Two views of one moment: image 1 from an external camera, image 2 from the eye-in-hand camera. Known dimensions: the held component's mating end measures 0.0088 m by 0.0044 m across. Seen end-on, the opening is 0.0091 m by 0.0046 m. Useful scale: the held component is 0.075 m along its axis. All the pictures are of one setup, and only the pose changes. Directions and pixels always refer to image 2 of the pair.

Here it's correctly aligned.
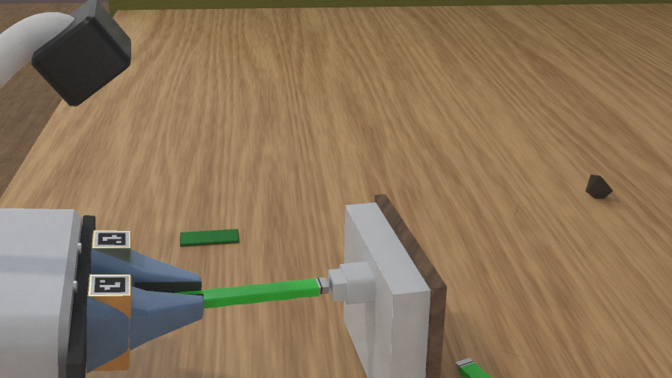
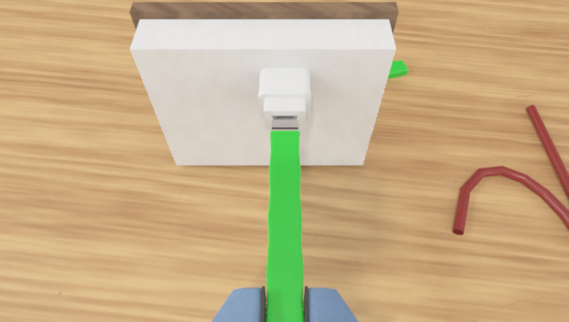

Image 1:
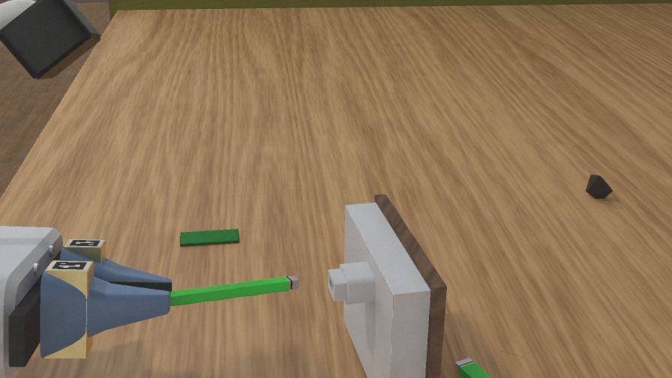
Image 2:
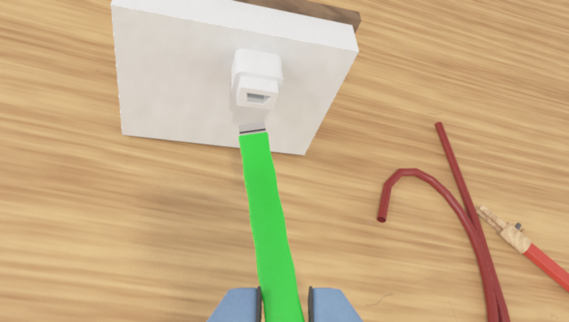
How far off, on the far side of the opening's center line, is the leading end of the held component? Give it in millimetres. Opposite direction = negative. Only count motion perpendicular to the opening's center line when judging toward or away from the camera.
-2.5
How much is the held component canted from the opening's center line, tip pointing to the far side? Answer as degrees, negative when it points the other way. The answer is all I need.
1
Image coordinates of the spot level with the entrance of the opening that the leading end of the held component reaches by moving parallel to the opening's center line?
[251, 94]

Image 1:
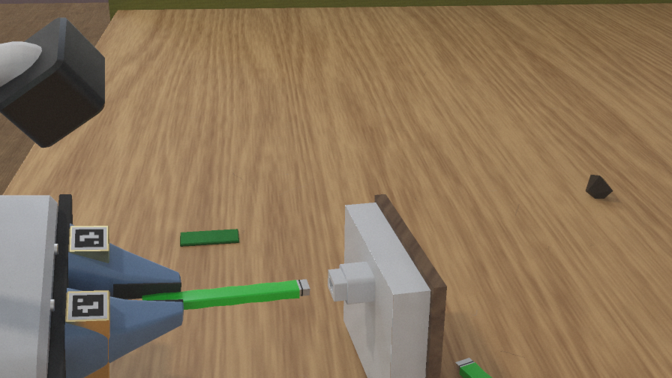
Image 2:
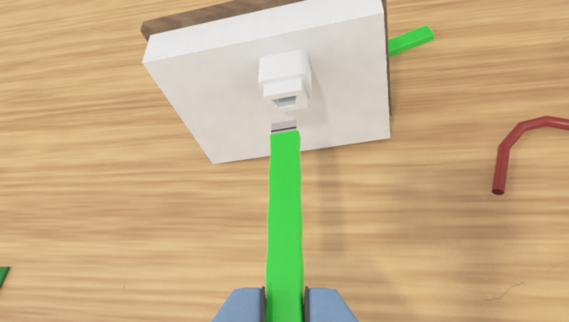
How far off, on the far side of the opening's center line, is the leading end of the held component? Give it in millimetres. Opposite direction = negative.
0.1
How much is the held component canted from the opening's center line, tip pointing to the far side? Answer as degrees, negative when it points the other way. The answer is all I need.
0
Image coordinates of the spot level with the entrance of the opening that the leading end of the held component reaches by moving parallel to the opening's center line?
[285, 102]

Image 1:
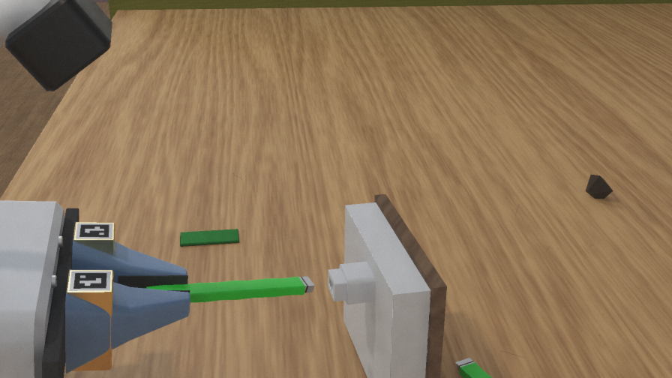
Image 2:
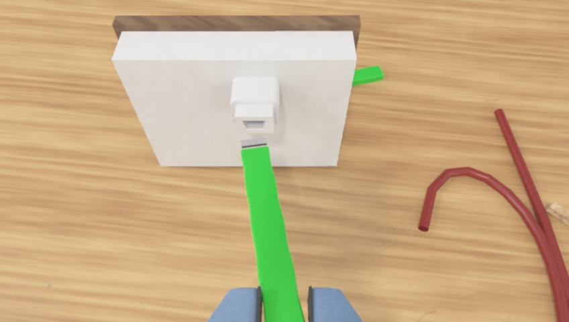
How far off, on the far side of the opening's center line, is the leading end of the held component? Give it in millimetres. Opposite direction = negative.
-1.5
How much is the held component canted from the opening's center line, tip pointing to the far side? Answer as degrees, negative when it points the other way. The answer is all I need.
9
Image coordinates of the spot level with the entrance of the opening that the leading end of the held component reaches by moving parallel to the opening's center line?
[254, 122]

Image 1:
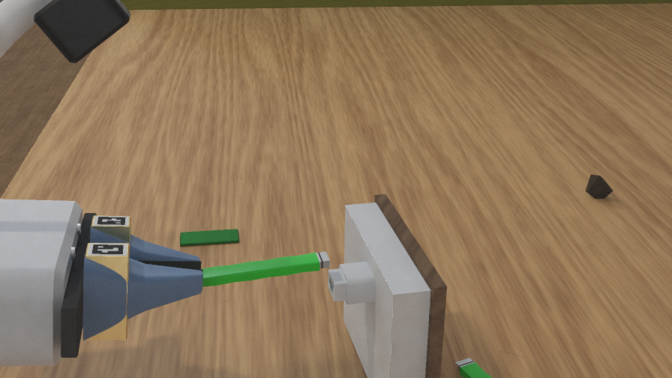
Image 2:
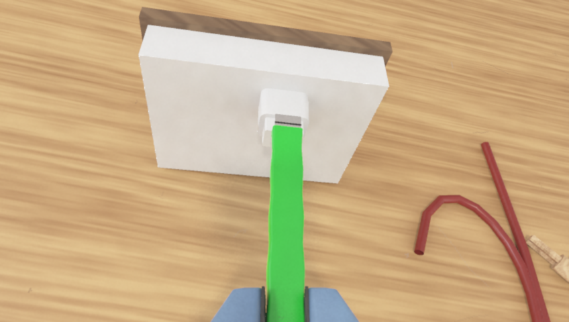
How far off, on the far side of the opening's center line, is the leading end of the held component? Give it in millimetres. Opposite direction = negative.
-13.2
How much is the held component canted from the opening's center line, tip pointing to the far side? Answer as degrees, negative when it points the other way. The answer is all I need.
-3
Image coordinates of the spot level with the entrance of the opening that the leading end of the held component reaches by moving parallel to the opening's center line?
[287, 116]

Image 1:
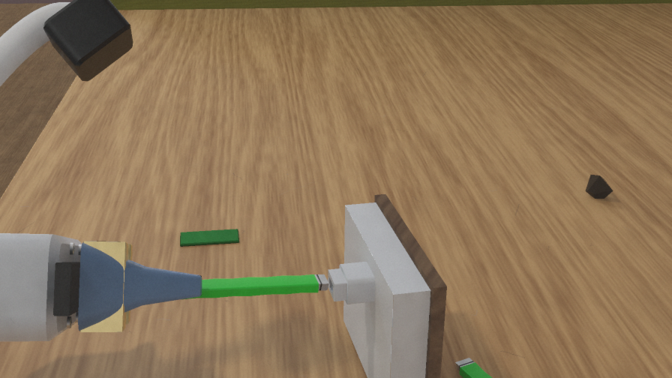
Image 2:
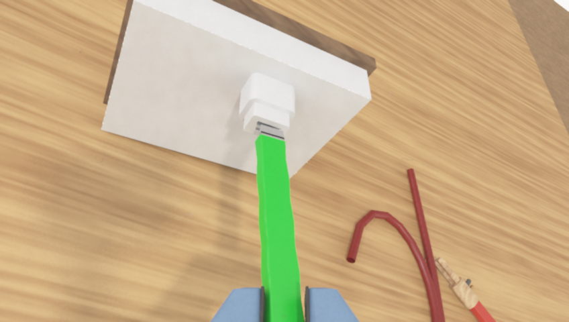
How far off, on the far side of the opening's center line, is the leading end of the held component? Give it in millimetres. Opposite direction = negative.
-1.5
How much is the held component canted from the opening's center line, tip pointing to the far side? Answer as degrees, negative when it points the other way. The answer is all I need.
4
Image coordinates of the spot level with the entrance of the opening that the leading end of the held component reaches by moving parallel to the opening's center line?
[269, 126]
